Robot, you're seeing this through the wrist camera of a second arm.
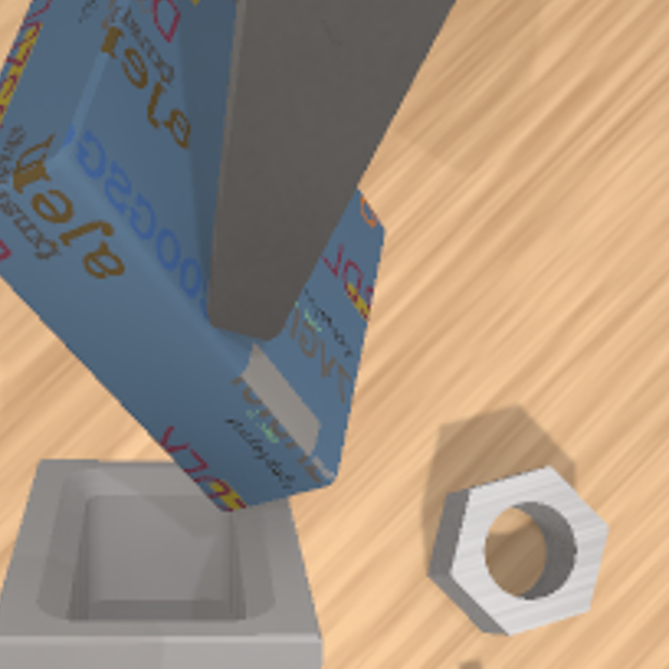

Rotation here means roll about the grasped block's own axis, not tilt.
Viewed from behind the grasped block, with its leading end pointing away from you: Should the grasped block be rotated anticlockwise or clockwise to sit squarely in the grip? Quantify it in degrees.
30° anticlockwise
